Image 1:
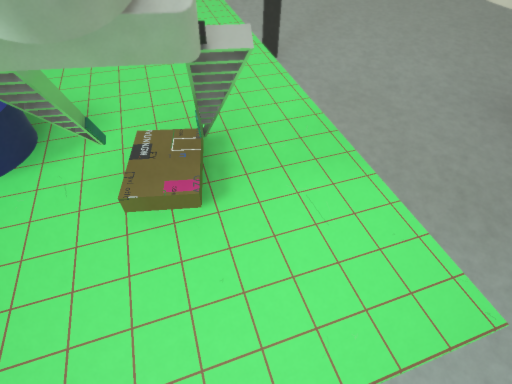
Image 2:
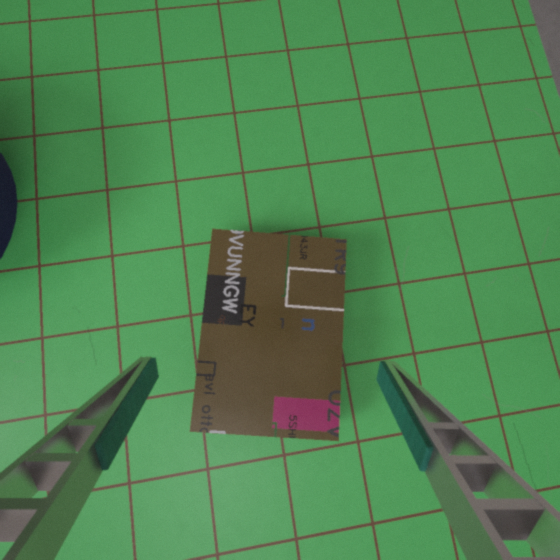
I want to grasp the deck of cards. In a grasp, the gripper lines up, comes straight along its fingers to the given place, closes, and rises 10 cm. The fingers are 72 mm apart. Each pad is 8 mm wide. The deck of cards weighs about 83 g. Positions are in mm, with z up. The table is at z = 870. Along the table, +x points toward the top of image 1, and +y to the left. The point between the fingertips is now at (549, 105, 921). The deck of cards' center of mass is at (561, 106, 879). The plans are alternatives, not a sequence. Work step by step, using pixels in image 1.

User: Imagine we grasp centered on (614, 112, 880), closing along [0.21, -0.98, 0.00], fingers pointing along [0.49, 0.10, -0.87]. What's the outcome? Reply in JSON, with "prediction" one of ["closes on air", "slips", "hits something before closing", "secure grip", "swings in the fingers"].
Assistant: Open fingertips: (135, 134) and (205, 127)
Their height above the table: 10 mm
Way in: clear.
The fingers overlap it by 11 mm from their tips.
They meet a corner or a slope.
That's too steep for friction to hold.
Answer: {"prediction": "slips"}

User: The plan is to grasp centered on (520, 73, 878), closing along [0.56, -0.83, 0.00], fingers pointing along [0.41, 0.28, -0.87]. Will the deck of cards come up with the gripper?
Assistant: Open fingertips: (155, 219) and (233, 183)
Their height above the table: 8 mm
Way in: clear.
The fingers overlap it by 10 mm from their tips.
They meet a corner or a slope.
That's too steep for friction to hold.
Answer: No.

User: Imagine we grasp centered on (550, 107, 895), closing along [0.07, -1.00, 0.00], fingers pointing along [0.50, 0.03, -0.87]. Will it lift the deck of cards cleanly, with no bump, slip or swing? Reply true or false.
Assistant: Open fingertips: (116, 161) and (201, 159)
Their height above the table: 25 mm
Way in: clear.
Between the pads: nothing. They close 6 mm short of it.
Answer: false

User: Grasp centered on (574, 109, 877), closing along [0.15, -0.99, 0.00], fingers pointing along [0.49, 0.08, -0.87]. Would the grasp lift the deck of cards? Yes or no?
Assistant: Open fingertips: (127, 160) and (204, 154)
Their height above the table: 7 mm
Way in: clear.
The fingers overlap it by 15 mm from their tips.
Width at the pads: 64 mm
Once gripped, the pads press on it head-on.
Weight: about 83 g
Center of mass: (166, 166)
The pads can hold that.
Answer: Yes

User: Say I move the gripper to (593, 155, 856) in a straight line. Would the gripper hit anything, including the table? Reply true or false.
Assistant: Path of the gripper's tip: (153, 136) to (130, 160)
Height above the table: 51 mm to -14 mm
After 46 mm, a finger hits the deck of cards at (184, 150).
Answer: true

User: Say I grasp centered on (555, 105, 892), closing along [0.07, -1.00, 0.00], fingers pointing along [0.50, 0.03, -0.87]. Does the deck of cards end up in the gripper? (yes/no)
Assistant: Open fingertips: (121, 161) and (203, 158)
Their height above the table: 22 mm
Way in: clear.
Between the pads: nothing. They close 2 mm short of it.
Answer: no
